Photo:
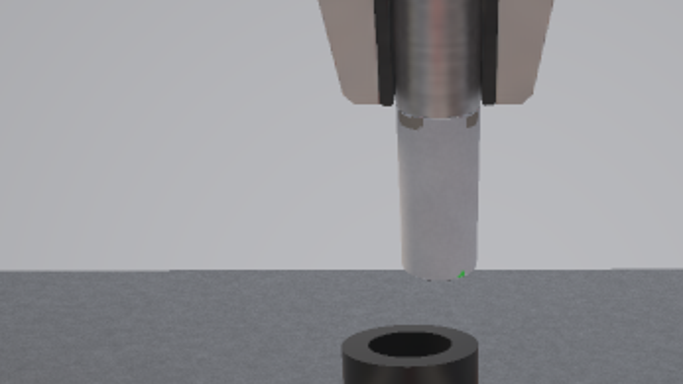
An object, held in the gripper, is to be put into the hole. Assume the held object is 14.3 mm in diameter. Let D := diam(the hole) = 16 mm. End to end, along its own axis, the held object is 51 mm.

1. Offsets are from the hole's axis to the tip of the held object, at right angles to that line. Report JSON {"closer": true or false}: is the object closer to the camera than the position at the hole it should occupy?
{"closer": false}
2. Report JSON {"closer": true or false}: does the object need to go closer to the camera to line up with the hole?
{"closer": true}
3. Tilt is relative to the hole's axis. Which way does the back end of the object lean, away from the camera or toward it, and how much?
Toward the camera, 16 degrees.
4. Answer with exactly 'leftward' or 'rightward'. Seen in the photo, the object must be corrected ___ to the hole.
leftward
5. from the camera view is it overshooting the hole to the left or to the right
to the right
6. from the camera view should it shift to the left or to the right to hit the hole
to the left
